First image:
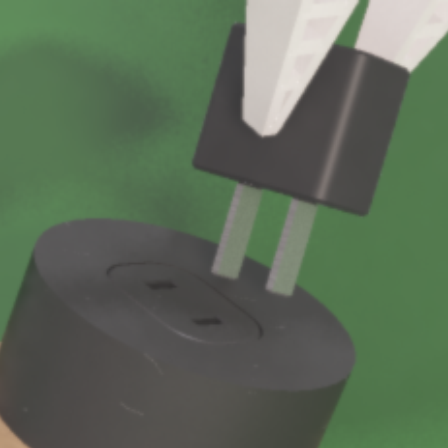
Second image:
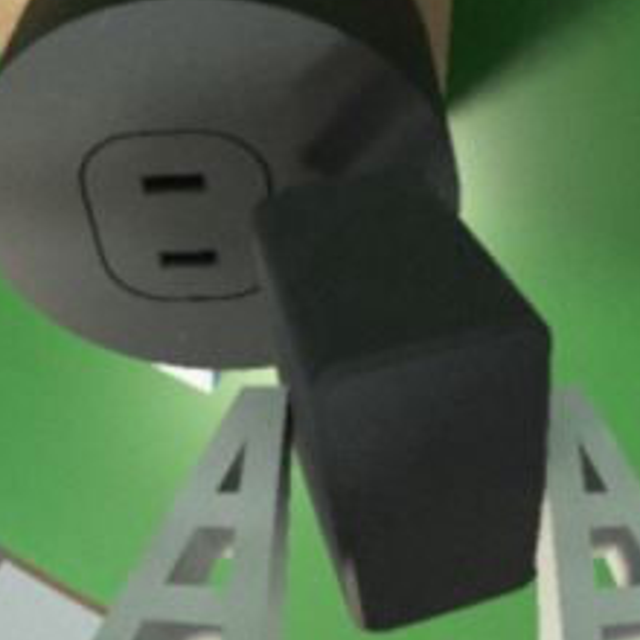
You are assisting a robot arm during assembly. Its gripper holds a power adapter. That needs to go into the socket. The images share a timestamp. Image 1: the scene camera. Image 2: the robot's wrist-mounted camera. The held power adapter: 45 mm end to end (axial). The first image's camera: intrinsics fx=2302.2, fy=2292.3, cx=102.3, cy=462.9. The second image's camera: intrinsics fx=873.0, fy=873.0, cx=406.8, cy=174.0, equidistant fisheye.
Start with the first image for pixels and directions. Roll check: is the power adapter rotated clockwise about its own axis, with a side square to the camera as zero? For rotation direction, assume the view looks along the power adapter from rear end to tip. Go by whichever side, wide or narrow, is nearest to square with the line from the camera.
Yes

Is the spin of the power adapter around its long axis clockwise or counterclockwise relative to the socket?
Counterclockwise

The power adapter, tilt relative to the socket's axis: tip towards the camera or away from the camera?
Towards

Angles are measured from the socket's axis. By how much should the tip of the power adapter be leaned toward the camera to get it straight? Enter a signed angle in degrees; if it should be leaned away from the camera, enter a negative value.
-20°

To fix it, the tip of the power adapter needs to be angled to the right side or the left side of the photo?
It needs to be angled to the left side.

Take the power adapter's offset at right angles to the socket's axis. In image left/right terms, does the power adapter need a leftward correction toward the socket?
Yes

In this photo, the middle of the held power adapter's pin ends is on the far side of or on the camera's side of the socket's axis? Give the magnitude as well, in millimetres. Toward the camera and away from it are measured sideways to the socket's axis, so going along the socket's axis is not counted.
Far side, 13 mm

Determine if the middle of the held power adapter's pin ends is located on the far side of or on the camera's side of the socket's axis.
Far side

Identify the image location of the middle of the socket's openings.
(185, 302)

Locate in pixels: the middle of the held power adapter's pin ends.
(250, 285)

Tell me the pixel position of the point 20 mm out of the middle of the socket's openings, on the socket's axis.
(223, 203)

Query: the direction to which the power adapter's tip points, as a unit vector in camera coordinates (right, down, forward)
[-0.28, 0.95, 0.12]

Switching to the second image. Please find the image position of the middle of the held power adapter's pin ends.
(314, 234)

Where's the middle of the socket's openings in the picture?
(181, 223)

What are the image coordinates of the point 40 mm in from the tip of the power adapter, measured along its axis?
(425, 460)

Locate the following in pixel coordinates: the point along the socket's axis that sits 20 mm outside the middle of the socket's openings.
(166, 356)

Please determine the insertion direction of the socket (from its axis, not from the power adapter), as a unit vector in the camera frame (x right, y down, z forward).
[-0.10, -0.66, 0.75]

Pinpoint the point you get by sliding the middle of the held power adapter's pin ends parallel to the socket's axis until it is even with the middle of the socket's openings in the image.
(314, 219)

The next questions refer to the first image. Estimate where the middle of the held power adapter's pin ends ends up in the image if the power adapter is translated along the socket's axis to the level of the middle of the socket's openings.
(245, 297)
